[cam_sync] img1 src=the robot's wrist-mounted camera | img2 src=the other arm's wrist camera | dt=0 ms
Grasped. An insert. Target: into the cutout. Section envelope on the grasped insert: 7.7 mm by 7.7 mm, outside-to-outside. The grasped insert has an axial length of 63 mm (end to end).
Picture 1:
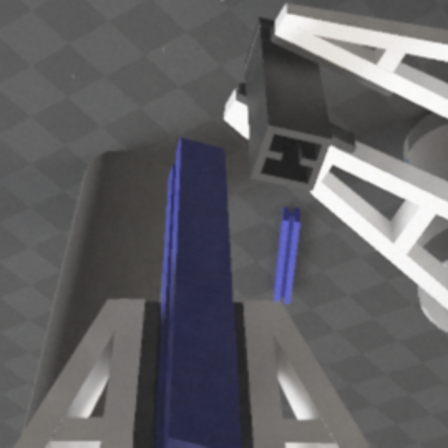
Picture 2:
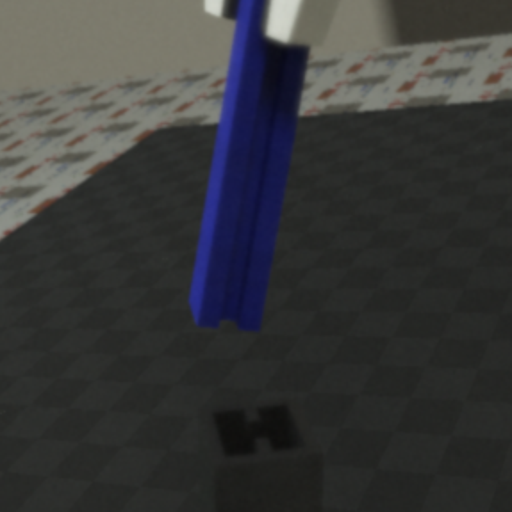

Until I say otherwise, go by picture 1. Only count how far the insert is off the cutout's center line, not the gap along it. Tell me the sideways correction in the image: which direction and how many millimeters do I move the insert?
Right, 16.1 mm
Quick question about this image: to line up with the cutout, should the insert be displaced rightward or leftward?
It should be displaced rightward.
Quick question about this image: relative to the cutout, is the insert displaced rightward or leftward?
It's displaced leftward.
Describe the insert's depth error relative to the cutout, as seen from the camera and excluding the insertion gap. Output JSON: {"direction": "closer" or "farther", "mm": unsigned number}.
{"direction": "closer", "mm": 4.3}
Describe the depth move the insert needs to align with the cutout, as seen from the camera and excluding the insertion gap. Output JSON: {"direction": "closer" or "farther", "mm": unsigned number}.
{"direction": "farther", "mm": 4.3}
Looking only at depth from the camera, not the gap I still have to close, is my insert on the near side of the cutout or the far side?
It's on the near side.
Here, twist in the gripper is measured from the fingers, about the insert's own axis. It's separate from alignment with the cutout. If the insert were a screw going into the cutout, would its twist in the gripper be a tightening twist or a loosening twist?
It would be a tightening twist of 15 degrees.
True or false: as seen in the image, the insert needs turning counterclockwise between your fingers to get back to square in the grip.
True
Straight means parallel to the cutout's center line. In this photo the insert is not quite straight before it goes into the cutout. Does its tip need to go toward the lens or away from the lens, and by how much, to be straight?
Toward the lens, 10°
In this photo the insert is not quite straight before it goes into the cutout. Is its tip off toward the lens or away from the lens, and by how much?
Away from the lens, 10°
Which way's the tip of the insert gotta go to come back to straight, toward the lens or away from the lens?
Toward
